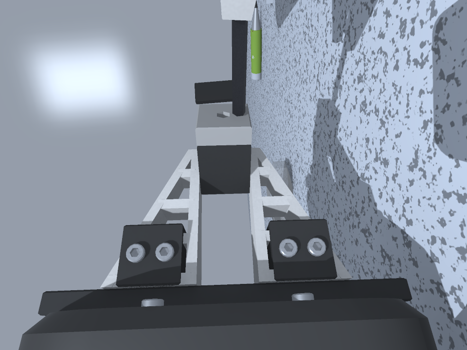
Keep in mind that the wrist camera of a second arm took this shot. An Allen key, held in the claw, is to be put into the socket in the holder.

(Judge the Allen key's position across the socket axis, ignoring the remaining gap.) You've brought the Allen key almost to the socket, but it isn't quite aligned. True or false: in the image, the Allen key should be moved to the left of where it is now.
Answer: True
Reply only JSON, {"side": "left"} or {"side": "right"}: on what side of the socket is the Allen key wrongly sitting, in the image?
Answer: {"side": "right"}
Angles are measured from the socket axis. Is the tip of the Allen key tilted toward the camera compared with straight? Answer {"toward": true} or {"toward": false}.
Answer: {"toward": false}
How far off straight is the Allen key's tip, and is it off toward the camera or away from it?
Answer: 7°, away from the camera
